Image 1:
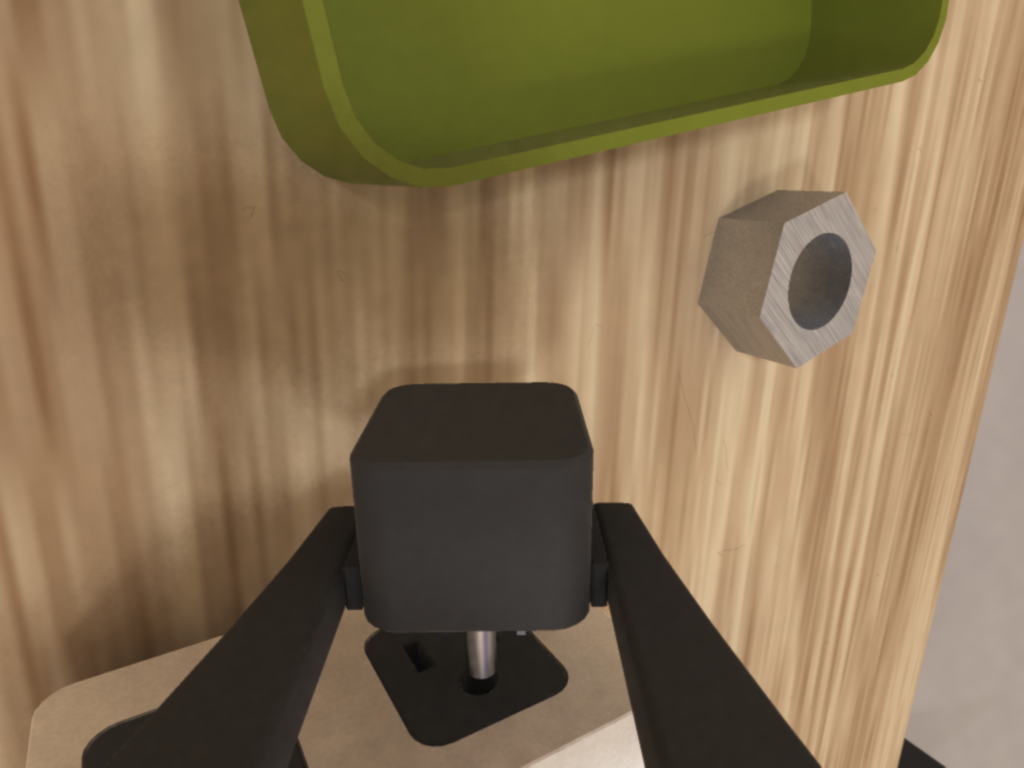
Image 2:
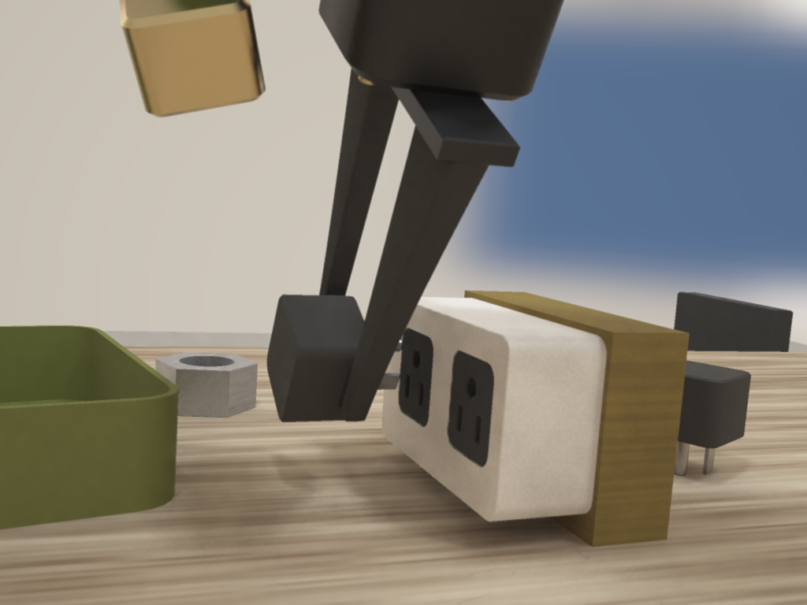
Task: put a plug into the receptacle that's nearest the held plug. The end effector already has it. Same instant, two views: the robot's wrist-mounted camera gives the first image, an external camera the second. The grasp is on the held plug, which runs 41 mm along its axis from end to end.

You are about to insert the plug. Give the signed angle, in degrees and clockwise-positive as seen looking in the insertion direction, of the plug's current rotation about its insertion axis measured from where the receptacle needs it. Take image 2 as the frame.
+30°
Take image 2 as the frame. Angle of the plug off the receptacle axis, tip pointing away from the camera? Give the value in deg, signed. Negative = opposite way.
0
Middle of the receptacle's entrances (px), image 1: (462,659)
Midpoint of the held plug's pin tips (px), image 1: (483,645)
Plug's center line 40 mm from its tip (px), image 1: (476,420)
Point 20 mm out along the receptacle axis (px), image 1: (458,560)
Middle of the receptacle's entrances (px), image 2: (415,376)
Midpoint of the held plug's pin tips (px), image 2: (396,357)
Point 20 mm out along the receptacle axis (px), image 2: (360,376)
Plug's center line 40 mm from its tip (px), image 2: (282,358)
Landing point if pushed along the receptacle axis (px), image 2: (415,357)
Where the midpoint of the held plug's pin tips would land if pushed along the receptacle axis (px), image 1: (484,679)
